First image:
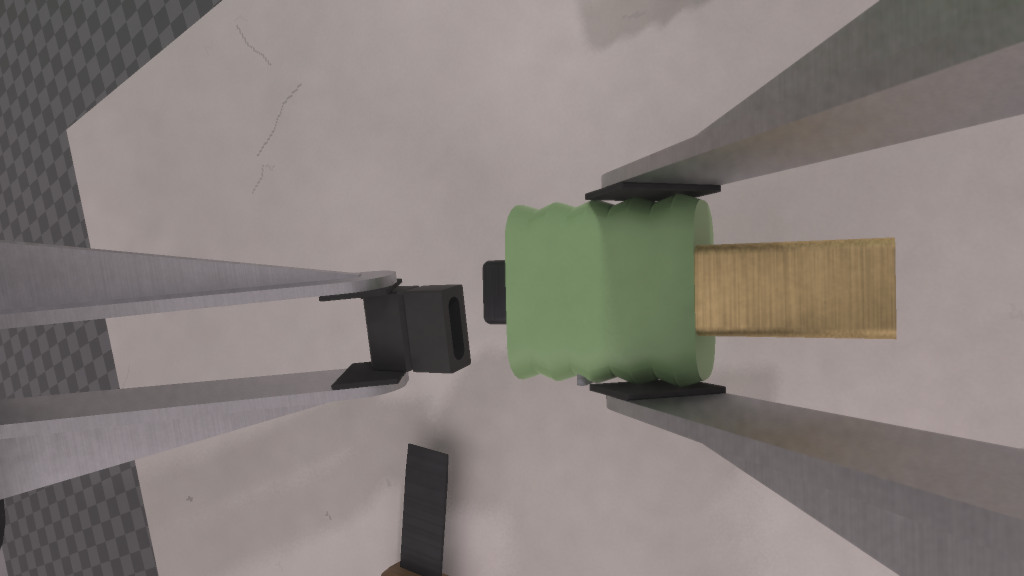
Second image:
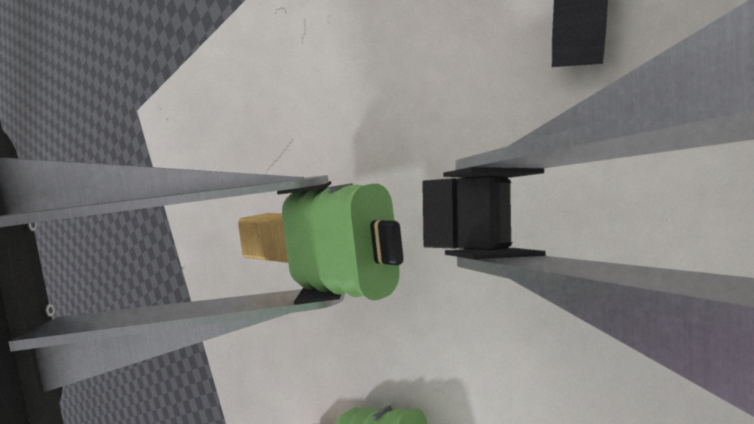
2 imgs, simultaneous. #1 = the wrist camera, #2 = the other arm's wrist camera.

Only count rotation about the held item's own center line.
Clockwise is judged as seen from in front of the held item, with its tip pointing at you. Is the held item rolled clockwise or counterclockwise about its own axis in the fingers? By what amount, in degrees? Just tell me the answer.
Clockwise, 1 degree
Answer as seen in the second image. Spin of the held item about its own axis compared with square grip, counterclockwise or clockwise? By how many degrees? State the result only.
Clockwise, 1 degree
